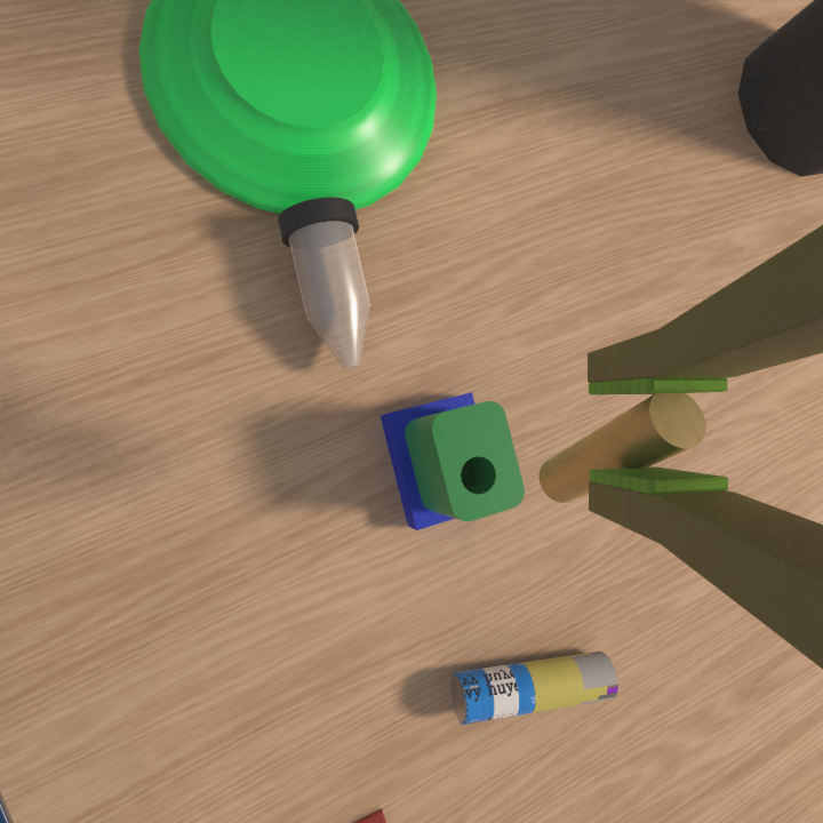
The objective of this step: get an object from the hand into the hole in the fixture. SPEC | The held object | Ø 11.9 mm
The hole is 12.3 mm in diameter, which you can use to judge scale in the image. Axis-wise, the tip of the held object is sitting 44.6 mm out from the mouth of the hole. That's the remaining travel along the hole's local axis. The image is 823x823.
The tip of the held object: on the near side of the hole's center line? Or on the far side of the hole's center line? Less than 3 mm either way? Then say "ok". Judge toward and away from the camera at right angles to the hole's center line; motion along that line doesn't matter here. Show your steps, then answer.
Leading end at [560, 480], hole at [478, 475]
Gap along the axis ≈ 44.6 mm
Pushed straight in, it lands at [491, 474]
Its miss has a component of 12.9 px to the far side
Scale that way ≈ 2.83 px/mm
Offset = 12.9 / 2.83 = 4.6 mm
So: Far side

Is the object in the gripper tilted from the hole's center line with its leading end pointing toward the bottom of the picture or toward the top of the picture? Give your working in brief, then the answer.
Leading end at [560, 480]
30 mm back along its center line: [629, 443]
If it were straight, that would be at [635, 486]
The difference has a component of 42.4 px toward the top of the picture
At about 4.86 px/mm, that's 42.4 / 4.86 = 8.7 mm
Its rear end leans asin(8.7 / 30) = 17° that way, so its leading end points toward the bottom of the picture
So: Down
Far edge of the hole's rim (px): [495, 476]
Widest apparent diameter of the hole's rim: 38 px
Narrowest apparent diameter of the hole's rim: 35 px
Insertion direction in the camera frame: [-0.26, 0.08, 0.96]
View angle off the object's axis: 33 deg
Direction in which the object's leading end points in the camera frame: [-0.25, 0.36, 0.90]
